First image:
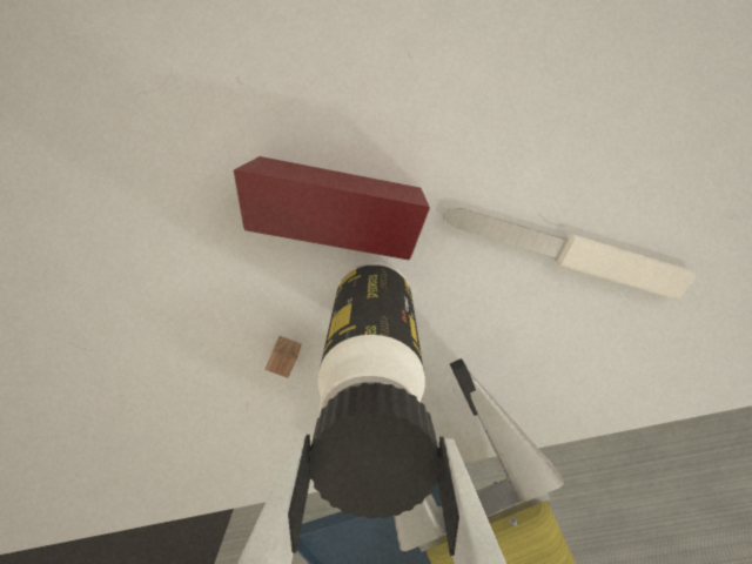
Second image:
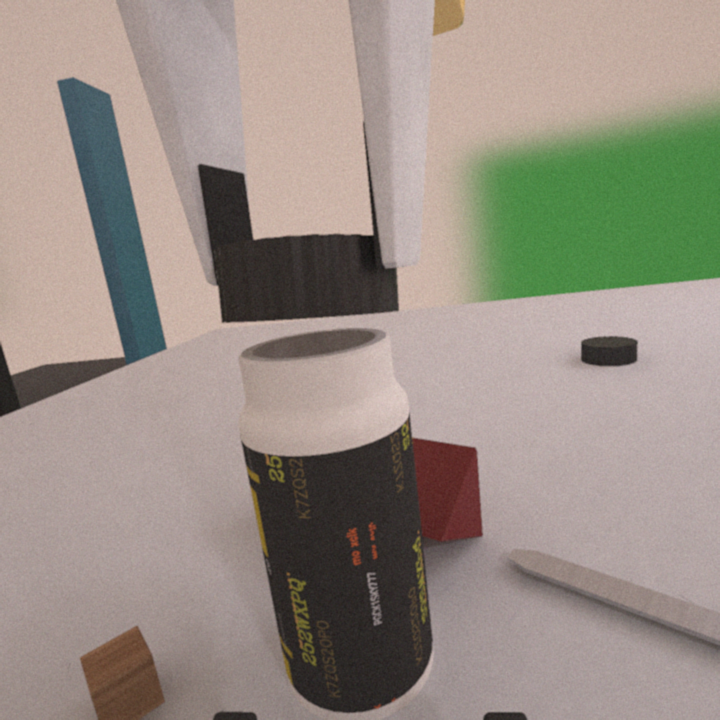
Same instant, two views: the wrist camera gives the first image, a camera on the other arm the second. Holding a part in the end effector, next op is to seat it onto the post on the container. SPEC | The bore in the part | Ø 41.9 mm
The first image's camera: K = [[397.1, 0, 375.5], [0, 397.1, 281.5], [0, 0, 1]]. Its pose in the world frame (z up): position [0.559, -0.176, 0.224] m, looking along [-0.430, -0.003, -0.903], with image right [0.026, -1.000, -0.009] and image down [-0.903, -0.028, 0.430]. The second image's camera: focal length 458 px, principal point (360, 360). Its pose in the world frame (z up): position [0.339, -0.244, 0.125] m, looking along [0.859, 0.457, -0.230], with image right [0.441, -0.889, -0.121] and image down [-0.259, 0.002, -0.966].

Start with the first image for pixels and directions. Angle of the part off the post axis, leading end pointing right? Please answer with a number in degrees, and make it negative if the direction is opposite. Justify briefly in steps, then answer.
Leading end at (374, 433)
10 mm back along its center line: (374, 452)
If it were straight, that would be at (374, 455)
The difference has a component of 0.1 px right
At about 2.75 px/mm, that's 0.1 / 2.75 = 0.0 mm
Its rear end leans asin(0.0 / 10) = 0° that way
Final answer: 0
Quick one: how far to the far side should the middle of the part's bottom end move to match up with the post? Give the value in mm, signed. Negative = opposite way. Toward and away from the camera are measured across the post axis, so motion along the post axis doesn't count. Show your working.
The first image: leading end at (374, 433), post at (370, 415)
The second image: leading end at (311, 316), post at (314, 342)
Let g be the gap along the axis, d the offset away from the first image's camera, and s the offset to the right in the first image
s ≈ 1.8 mm
In the first image it looks 6.8 mm out along the axis: 0.69 g + 0.72 d - 0.01 s = 6.8
In the second image it looks 7.0 mm out along the axis: 0.98 g - 0.15 d - 0.1 s = 7.0
Solving: g = 7.7 mm, d = 2.1 mm
Final answer: -2.1
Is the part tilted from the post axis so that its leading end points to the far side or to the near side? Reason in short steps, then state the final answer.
If it were straight, the part would be seen about 46° from end-on
It's seen about 39° from end-on
Its rear end leans 46 - 39 = 7° to the near side, so its leading end points to the far side
Final answer: Far side
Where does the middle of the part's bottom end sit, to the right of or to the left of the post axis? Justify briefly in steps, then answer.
Leading end at (374, 433), post at (370, 415)
Gap along the axis ≈ 7.6 mm
Pushed straight on, it lands at (374, 419)
Its miss has a component of 4.5 px right
Scale that way ≈ 2.48 px/mm
Offset = 4.5 / 2.48 = 1.8 mm
Final answer: Right
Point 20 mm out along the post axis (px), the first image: (369, 456)
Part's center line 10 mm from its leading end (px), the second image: (309, 277)
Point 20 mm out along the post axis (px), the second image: (303, 268)
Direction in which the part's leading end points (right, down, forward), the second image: [0.06, 0.99, 0.12]
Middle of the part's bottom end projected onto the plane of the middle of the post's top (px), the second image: (316, 344)
